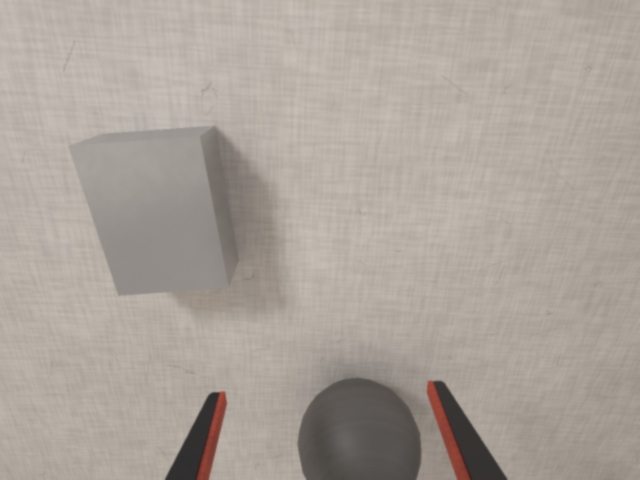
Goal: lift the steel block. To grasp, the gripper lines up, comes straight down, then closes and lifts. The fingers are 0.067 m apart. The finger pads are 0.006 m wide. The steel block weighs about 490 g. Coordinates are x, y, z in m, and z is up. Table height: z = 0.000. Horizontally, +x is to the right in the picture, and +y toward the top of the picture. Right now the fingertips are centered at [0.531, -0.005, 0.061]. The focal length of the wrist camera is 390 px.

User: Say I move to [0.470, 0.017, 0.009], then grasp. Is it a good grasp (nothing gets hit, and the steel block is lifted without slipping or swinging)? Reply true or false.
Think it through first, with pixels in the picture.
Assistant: Open fingertips: [101, 267] and [257, 259]
Their height above the table: 0.009 m
Way in: clear.
The fingers overlap it by 0.015 m from their tips.
Width at the pads: 0.043 m
Once gripped, the pads press on it head-on.
Weight: about 490 g
Center of mass: [166, 211], 0.025 m horizontally from the middle of where it's gripped
The pads can hold that.
Answer: true

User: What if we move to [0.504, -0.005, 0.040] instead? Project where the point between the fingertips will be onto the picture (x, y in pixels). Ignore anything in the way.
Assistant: [253, 350]

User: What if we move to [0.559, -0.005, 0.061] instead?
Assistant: [409, 389]

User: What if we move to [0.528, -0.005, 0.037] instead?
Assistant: [316, 344]
